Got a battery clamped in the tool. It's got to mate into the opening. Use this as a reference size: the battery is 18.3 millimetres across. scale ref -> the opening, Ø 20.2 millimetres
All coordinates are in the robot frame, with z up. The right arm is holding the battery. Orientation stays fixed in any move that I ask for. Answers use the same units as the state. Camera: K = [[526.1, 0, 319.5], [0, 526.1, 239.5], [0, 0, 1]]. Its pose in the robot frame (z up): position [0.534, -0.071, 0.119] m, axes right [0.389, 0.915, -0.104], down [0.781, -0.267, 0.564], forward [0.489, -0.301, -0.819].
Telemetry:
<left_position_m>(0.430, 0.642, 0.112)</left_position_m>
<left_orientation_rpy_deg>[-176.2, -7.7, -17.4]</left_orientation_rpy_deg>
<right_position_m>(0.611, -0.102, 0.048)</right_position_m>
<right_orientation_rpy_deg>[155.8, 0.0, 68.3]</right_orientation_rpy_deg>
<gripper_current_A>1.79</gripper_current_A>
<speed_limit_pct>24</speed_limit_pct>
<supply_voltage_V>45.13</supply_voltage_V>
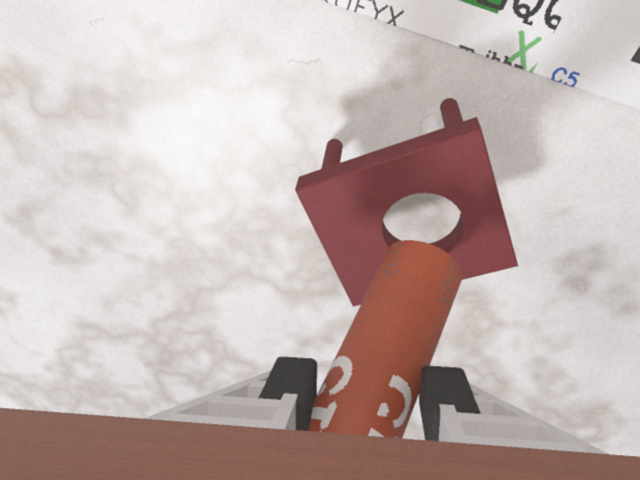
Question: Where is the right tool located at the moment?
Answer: (0.611, -0.102, 0.048)
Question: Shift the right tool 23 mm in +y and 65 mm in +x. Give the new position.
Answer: (0.676, -0.079, 0.048)
